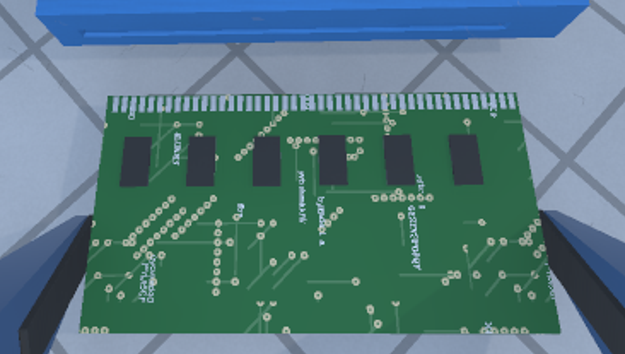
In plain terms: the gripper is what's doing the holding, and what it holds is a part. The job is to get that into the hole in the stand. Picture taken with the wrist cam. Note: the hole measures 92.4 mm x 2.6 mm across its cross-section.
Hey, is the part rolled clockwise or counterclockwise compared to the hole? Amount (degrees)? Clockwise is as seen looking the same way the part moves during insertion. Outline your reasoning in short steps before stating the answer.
Across its leading end, its midline runs from (118, 96) to (504, 93)
Matched to the hole, that would run from (118, 96) to (504, 93)
So it's rolled about 0°
So: 0 degrees
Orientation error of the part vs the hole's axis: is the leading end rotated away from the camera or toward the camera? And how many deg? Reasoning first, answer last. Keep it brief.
If it were straight, the part would be seen about 74° from end-on
It's seen about 69° from end-on
Its back end leans 74 - 69 = 5° toward the camera, so its leading end points away from the camera
So: away, 5 degrees
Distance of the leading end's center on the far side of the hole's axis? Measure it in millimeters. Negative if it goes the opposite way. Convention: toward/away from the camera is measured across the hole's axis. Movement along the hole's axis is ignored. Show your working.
Leading end at (310, 94), hole at (292, 29)
Gap along the axis ≈ 12.1 mm
Pushed straight in, it lands at (308, 44)
Its miss has a component of 15.3 px away from the camera
Scale that way ≈ 1.6 px/mm
Offset = 15.3 / 1.6 = 9.6 mm
So: +9.6
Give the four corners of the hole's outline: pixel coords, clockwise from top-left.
(87, 31), (501, 23), (497, 28), (90, 35)
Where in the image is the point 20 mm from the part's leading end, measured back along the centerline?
(312, 183)
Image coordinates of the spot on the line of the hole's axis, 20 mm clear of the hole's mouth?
(295, 119)
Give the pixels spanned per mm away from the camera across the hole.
1.7
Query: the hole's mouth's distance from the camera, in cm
13.9 cm
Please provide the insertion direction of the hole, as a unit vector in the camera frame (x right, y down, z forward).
[-0.01, -0.93, 0.37]
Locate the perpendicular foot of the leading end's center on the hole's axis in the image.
(294, 82)
